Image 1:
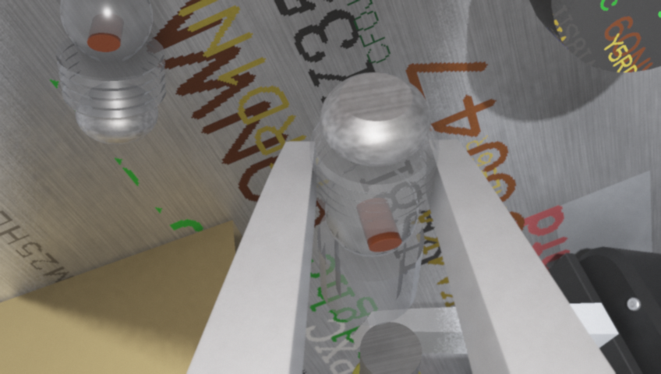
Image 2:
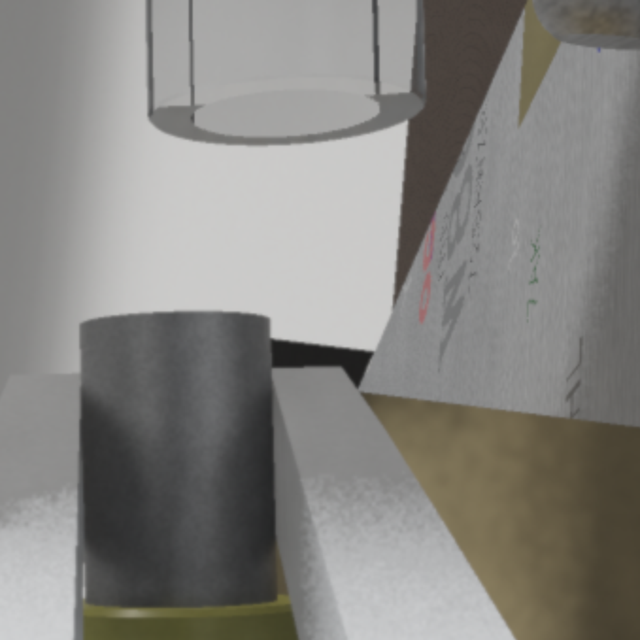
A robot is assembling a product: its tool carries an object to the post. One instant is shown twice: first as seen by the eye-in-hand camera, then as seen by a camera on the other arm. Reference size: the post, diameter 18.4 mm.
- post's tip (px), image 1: (390, 349)
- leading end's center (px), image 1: (368, 282)
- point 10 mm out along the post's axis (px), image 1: (392, 334)
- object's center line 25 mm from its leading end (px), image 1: (370, 229)
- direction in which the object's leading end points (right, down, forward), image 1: [0.03, 0.65, 0.76]
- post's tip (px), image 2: (174, 322)
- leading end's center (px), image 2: (284, 114)
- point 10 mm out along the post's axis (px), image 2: (172, 219)
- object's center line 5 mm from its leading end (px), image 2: (283, 64)
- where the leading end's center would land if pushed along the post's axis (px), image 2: (290, 324)
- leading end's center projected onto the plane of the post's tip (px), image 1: (367, 318)

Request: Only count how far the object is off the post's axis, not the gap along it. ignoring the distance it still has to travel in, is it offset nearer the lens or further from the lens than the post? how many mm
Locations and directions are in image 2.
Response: further from the lens, 5 mm

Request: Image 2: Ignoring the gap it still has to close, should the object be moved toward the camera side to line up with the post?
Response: Yes

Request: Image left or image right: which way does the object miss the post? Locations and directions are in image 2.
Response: Image right

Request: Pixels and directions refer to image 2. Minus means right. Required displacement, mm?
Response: 11 mm

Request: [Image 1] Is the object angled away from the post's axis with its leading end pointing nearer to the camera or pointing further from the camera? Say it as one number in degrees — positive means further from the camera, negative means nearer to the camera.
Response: 0
